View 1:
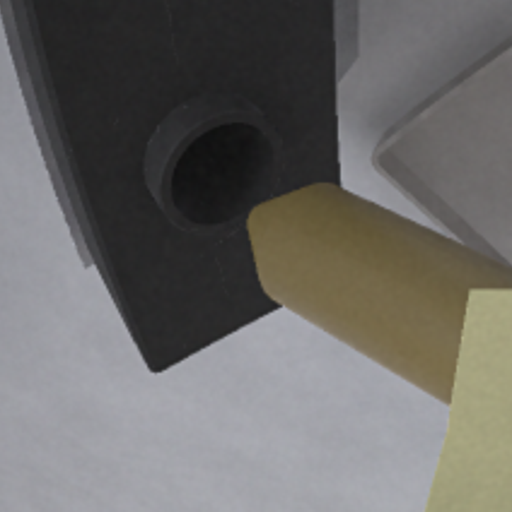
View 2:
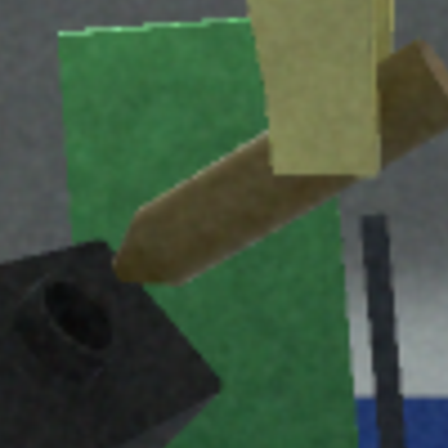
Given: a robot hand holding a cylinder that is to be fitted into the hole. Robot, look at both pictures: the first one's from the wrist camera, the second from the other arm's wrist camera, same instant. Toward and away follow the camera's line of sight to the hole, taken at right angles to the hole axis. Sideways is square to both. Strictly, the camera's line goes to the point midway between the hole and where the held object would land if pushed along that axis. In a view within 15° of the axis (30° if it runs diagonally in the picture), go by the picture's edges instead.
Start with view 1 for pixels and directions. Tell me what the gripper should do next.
Tilt the cylinder's rear end 15° left, pivoting on its tip. Then slide it straight in.
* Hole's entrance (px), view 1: (223, 175)
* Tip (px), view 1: (260, 219)
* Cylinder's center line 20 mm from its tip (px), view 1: (352, 267)
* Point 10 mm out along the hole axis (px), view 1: (248, 204)
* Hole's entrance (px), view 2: (78, 315)
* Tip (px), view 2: (119, 271)
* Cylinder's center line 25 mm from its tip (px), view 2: (213, 215)
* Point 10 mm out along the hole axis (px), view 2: (106, 285)
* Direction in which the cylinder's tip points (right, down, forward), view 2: [-0.76, 0.54, 0.36]
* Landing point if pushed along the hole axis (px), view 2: (78, 315)
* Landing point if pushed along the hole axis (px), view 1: (224, 175)
